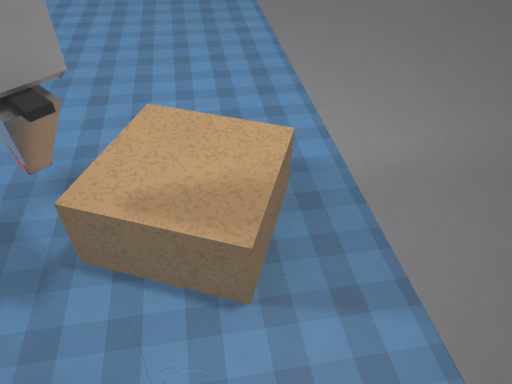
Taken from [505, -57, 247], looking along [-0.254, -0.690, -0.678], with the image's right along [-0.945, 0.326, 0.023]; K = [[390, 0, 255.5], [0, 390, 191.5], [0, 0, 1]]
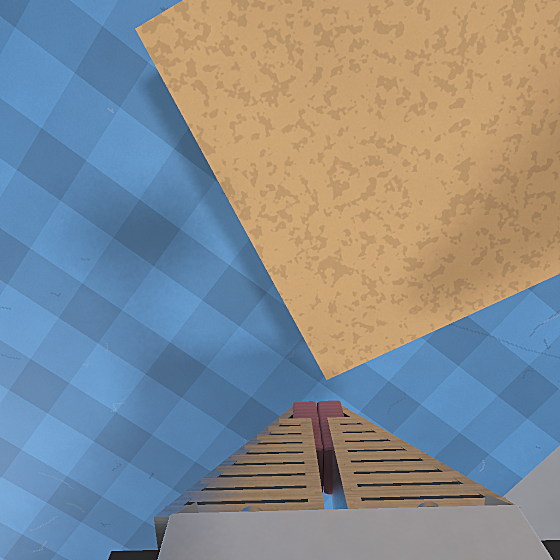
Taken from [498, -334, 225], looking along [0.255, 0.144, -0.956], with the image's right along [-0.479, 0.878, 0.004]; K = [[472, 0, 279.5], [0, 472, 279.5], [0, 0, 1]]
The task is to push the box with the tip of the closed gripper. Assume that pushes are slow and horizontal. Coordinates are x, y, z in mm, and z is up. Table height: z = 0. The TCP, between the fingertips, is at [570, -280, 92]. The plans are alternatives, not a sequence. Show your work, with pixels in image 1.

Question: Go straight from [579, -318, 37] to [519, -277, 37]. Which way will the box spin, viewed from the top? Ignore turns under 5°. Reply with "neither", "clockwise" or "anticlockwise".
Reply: Center of mass: [192, 191]
Path: [50, 193] to [136, 211]
Looking along the push, its line passes 38 mm right of the center of mass.
Pushing on the right turns it counterclockwise.
Answer: anticlockwise

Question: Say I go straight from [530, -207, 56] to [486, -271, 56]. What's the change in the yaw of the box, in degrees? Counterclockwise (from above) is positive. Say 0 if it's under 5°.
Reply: Center of mass: [192, 191]
Path: [125, 275] to [178, 188]
Looking along the push, its line passes 1 mm right of the center of mass.
That leaves almost no lever to turn it.
Answer: 0
